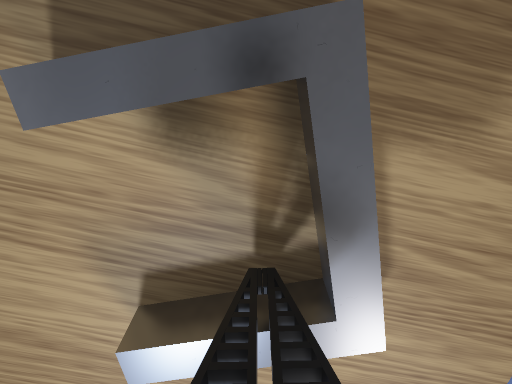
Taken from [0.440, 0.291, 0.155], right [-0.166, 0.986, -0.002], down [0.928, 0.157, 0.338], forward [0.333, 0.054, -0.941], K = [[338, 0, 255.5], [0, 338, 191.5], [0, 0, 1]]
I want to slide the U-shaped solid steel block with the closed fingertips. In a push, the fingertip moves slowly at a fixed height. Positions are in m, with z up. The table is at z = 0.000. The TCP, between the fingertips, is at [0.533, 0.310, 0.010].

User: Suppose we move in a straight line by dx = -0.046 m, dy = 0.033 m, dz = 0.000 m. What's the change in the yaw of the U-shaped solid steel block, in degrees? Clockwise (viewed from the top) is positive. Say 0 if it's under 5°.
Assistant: -16

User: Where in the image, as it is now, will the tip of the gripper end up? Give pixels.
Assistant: [349, 197]
